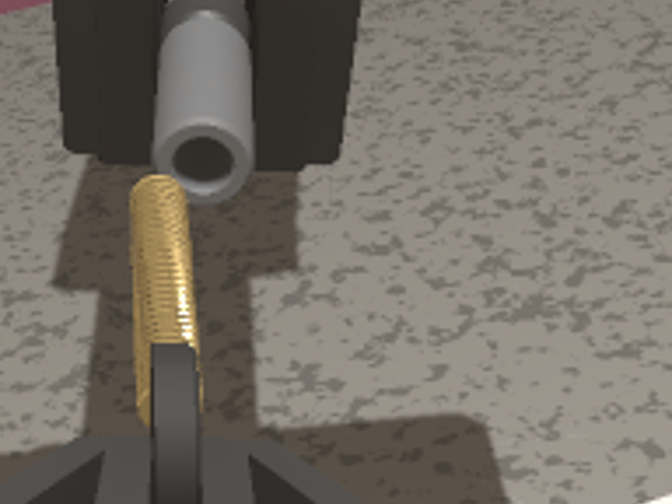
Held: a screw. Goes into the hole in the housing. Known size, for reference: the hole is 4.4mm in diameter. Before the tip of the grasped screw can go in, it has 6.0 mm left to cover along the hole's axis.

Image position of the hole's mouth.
(203, 165)
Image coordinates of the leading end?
(158, 197)
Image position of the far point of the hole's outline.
(201, 191)
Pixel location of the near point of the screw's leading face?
(158, 173)
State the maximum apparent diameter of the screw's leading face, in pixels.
55
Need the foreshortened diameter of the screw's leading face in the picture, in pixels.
46
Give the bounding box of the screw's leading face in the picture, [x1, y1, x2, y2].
[130, 174, 185, 220]
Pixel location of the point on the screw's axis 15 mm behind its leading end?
(165, 331)
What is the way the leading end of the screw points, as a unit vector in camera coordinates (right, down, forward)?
[-0.10, -0.69, 0.72]
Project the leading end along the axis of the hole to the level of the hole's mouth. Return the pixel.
(161, 154)
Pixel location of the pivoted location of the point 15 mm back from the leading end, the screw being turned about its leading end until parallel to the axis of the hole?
(149, 325)
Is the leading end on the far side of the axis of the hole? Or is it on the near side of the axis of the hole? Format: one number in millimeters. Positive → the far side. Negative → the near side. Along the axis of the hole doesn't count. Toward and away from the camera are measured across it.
-0.8
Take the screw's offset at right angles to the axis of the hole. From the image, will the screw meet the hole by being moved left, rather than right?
No
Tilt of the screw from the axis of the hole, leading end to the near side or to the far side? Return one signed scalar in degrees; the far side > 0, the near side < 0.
-1.5
